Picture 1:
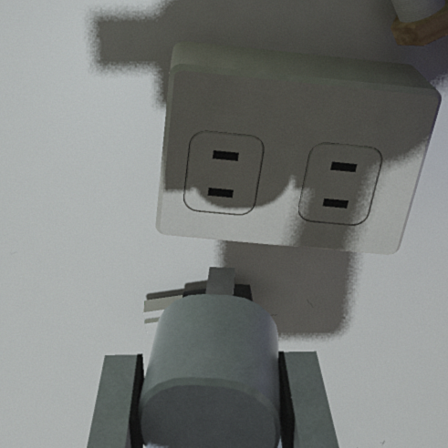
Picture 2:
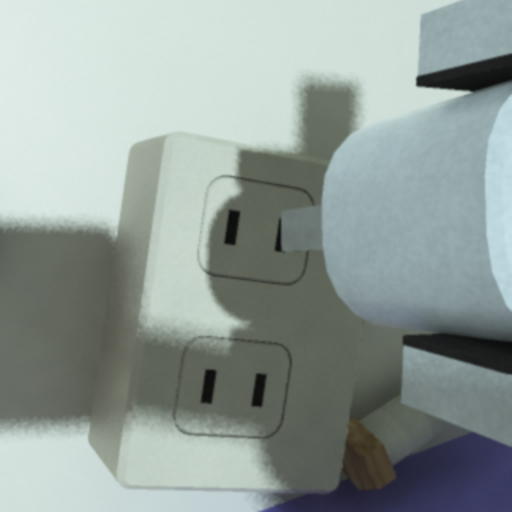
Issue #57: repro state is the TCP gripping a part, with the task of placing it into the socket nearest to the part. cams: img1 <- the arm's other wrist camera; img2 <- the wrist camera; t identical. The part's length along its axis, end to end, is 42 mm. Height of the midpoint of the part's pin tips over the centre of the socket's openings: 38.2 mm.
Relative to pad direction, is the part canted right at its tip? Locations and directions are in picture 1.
yes
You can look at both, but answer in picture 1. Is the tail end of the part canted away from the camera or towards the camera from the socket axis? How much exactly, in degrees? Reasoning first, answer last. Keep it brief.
Tip at [222, 289]
30 mm back along its center line: [212, 383]
If it were straight, that would be at [226, 384]
The difference has a component of 1.6 px towards the camera
At about 3.61 px/mm, that's 1.6 / 3.61 = 0.4 mm
Its tail end leans asin(0.4 / 30) = 1° that way, so its tip points away from the camera
=> towards, 1 degree
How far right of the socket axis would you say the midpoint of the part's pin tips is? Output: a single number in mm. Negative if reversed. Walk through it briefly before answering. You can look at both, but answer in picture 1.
Tip at [222, 289], socket at [223, 174]
Gap along the axis ≈ 38.2 mm
Pushed straight in, it lands at [218, 208]
Its miss has a component of 6.3 px left
Scale that way ≈ 3.29 px/mm
Offset = 6.3 / 3.29 = 1.9 mm
=> -1.9
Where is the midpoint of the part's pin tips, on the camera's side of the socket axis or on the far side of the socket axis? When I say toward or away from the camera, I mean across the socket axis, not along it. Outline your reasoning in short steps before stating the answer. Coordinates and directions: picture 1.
Picture 1: tip at [222, 289], socket at [223, 174]
Picture 2: tip at [318, 231], socket at [257, 231]
Let g be the gap along the axis, d the offset away from picture 1's camera, and s the offset to the right in picture 1
s ≈ -1.9 mm
In picture 1 it looks 28.8 mm out along the axis: 0.48 g + 0.88 d + 0.01 s = 28.8
In picture 2 it looks 9.4 mm out along the axis: 0.52 g - 0.85 d + 0.09 s = 9.4
Solving: g = 38.0 mm, d = 12.0 mm
=> far side
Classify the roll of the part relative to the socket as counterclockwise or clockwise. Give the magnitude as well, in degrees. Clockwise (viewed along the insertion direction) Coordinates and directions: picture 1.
counterclockwise, 7 degrees
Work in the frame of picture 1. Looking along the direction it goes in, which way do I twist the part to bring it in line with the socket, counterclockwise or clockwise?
Twist it 7° clockwise.
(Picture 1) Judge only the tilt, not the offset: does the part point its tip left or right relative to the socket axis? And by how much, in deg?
right, 6 degrees
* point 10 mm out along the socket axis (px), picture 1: [224, 191]
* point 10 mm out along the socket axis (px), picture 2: [283, 233]
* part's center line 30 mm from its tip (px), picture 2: [487, 216]
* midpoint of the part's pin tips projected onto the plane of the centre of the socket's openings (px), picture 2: [208, 224]
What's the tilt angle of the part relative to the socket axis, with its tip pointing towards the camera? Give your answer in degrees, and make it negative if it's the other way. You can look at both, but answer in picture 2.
0
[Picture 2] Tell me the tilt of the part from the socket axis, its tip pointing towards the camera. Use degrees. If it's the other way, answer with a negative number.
0
